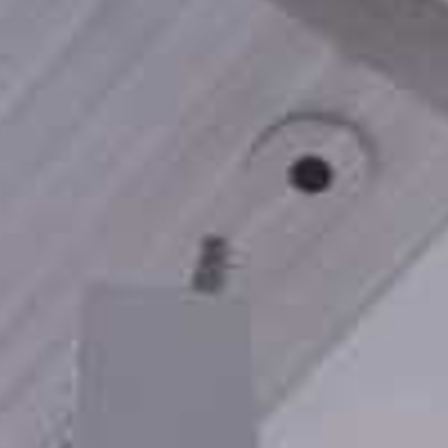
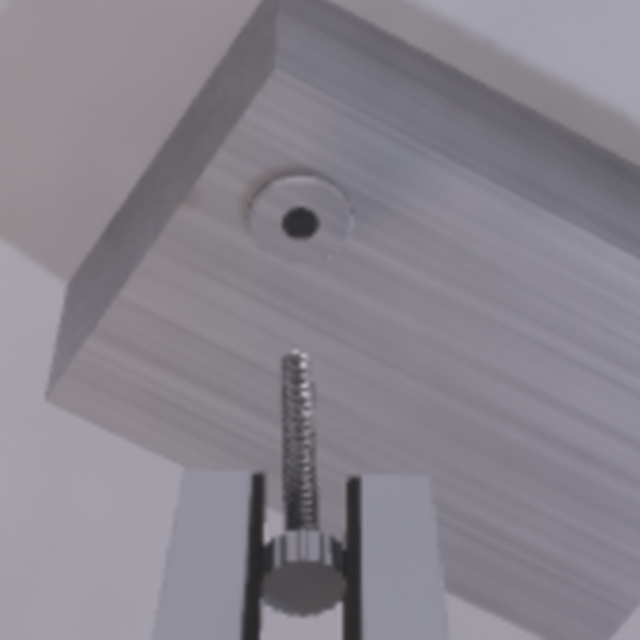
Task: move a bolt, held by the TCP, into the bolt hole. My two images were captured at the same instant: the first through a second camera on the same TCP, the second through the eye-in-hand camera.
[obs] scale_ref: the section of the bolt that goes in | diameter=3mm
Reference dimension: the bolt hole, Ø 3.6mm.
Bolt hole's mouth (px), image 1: (311, 175)
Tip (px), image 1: (217, 248)
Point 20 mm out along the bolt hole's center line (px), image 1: (312, 358)
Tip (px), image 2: (296, 361)
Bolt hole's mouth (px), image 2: (300, 223)
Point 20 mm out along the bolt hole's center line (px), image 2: (297, 374)
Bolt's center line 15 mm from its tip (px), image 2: (300, 506)
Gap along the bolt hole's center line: 10 mm
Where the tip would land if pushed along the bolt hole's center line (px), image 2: (297, 287)
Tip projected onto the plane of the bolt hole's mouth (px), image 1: (221, 162)

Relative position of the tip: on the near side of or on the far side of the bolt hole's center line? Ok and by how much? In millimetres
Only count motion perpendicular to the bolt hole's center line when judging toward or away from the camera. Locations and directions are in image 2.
7 mm to the far side

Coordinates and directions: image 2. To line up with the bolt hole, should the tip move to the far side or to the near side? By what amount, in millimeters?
7 mm to the near side

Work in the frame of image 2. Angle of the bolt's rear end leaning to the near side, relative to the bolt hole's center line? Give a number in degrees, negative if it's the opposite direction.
-8

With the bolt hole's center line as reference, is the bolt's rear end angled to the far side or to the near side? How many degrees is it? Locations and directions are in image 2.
8° to the far side

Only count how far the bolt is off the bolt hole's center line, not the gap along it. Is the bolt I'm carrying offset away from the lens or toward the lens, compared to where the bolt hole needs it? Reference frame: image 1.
It's offset toward the lens.
